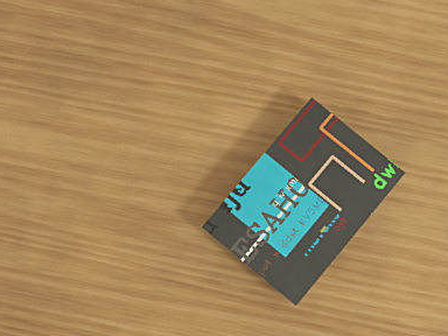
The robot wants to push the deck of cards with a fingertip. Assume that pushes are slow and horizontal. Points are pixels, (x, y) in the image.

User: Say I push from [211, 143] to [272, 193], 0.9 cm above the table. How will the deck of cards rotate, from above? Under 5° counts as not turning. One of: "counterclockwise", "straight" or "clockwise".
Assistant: counterclockwise

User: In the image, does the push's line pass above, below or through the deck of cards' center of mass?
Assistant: Below it

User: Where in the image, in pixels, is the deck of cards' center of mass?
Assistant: [304, 202]

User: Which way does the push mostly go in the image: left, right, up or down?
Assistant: right
